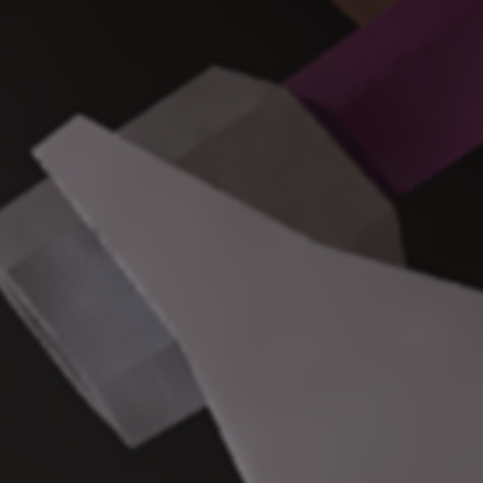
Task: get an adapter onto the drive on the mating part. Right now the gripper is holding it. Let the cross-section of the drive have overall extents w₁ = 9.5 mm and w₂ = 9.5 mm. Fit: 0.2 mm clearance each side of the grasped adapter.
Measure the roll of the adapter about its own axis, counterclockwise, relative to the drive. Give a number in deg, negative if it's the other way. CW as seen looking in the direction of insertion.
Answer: -32

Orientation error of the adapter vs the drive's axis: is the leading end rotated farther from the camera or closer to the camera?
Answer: Farther

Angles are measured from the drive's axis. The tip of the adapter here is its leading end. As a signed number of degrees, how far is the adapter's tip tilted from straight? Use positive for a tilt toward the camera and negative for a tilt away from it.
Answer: -6°

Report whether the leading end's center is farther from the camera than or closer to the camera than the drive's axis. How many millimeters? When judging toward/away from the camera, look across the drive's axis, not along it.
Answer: 1.8 mm closer

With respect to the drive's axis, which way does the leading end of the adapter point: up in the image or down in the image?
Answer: Down

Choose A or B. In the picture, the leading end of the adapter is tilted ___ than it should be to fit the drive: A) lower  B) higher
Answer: A
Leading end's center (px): [311, 171]
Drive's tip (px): [337, 140]
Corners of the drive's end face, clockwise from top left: [276, 85], [330, 107], [402, 198], [342, 169]
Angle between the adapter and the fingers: 88°
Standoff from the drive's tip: 3.0 mm
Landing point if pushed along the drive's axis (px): [348, 145]
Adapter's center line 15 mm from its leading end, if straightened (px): [137, 291]
